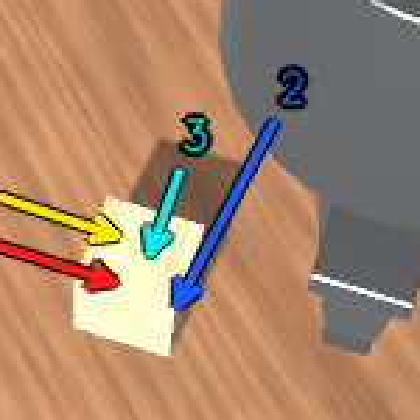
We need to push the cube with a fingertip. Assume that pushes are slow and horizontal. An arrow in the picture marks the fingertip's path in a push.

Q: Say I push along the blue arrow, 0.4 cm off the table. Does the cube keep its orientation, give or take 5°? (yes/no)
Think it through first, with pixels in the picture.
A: The push goes from (273, 122) to (177, 304).
In the picture, it goes mostly down.
The center of mass is at (138, 277). Projected to the push's height, it's at (137, 291).
The push's line passes right of the center of mass.
Pushing down, right of the center of mass, turns it clockwise.
Answer: no
